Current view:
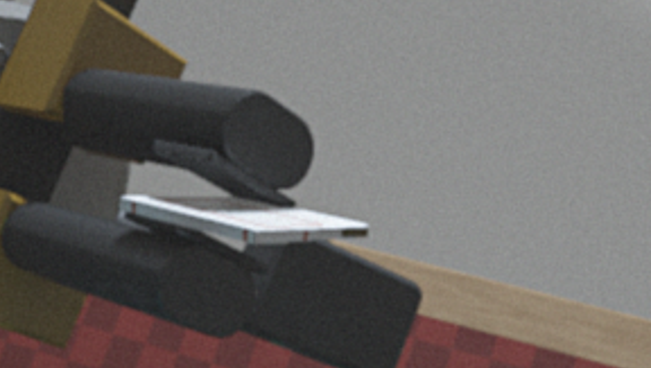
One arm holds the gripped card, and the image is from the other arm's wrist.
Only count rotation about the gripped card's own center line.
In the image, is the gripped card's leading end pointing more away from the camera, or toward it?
Toward

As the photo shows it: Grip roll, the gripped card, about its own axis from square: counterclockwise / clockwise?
Counterclockwise
